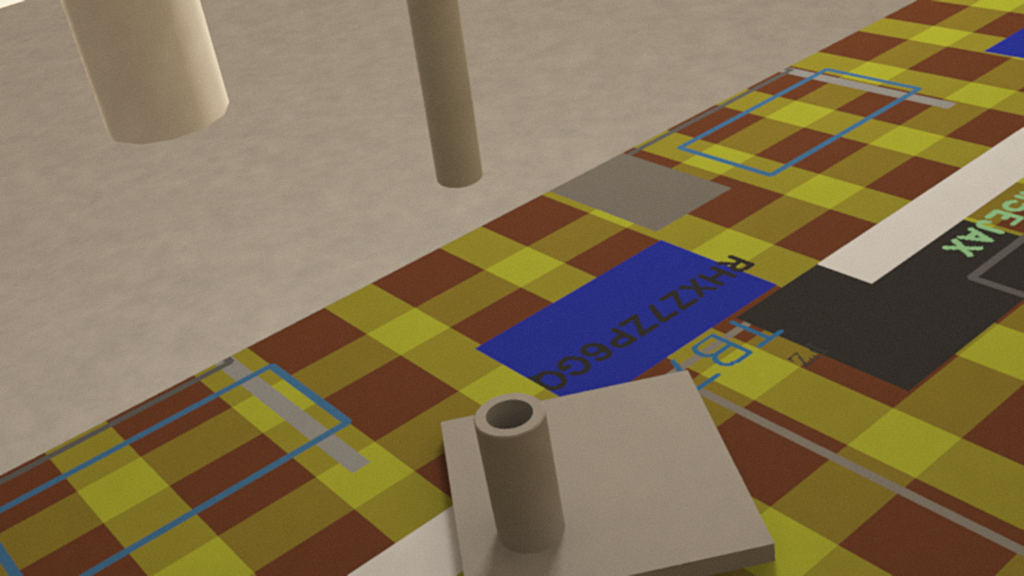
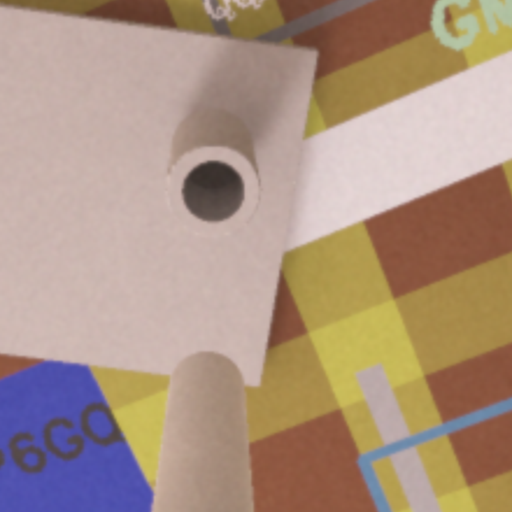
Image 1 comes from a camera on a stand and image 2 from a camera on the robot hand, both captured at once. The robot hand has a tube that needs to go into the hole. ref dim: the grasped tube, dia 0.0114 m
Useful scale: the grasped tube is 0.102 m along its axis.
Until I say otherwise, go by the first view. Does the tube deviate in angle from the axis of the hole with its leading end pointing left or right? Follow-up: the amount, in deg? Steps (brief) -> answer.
Leading end at (459, 175)
30 mm back along its center line: (442, 63)
If it were straight, that would be at (437, 58)
The difference has a component of 4.1 px right
At about 4.36 px/mm, that's 4.1 / 4.36 = 0.9 mm
Its tail end leans asin(0.9 / 30) = 2° that way, so its leading end points left
Answer: 2° left
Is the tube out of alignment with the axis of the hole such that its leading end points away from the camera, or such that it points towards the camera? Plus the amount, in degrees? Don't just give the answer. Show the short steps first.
Leading end at (459, 175)
30 mm back along its center line: (442, 63)
If it were straight, that would be at (437, 58)
The difference has a component of 4.4 px towards the camera
At about 1.42 px/mm, that's 4.4 / 1.42 = 3.1 mm
Its tail end leans asin(3.1 / 30) = 6° that way, so its leading end points away from the camera
Answer: 6° away
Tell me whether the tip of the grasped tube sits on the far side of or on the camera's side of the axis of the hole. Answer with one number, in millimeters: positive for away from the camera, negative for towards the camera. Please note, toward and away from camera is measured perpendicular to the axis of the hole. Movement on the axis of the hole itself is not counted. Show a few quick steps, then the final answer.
The first view: leading end at (459, 175), hole at (509, 414)
The second view: leading end at (206, 387), hole at (213, 191)
Let g be the gap along the axis, d the offset away from the first view's camera, and s the offset to the right in the first view
s ≈ -0.9 mm
In the first view it looks 59.0 mm out along the axis: 0.8 g + 0.59 d = 59.0
In the second view it looks 29.4 mm out along the axis: 0.24 g + 0.95 d - 0.2 s = 29.4
Solving: g = 62.8 mm, d = 14.9 mm
Answer: +14.9
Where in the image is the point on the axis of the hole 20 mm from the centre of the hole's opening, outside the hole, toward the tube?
(497, 350)
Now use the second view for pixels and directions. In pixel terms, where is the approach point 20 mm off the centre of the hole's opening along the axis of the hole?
(214, 218)
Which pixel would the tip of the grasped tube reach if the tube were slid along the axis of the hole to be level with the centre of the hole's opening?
(205, 262)
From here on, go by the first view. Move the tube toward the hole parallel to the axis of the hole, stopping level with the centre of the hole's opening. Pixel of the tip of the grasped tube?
(499, 382)
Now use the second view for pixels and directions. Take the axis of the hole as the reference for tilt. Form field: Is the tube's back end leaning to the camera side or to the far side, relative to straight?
The back end leans 6° to the camera side.
